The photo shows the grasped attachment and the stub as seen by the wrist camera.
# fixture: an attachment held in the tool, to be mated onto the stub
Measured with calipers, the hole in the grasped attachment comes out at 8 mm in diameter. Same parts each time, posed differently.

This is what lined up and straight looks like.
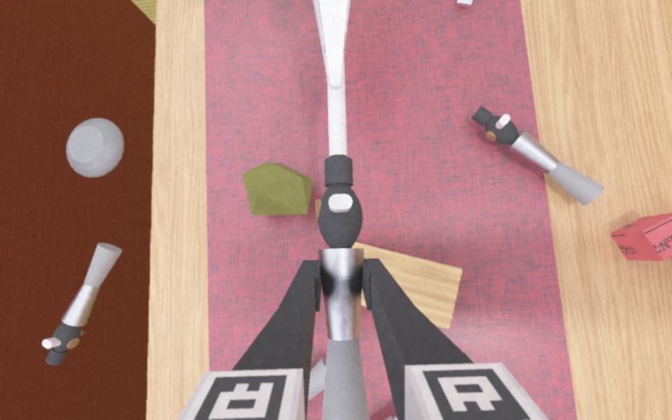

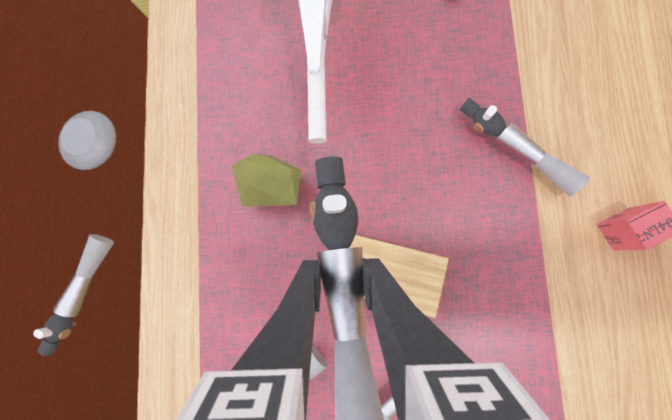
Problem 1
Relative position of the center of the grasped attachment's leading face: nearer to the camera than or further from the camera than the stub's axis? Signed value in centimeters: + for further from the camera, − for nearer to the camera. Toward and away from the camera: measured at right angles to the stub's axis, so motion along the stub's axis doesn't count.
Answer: -0.21
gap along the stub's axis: 0.92 cm
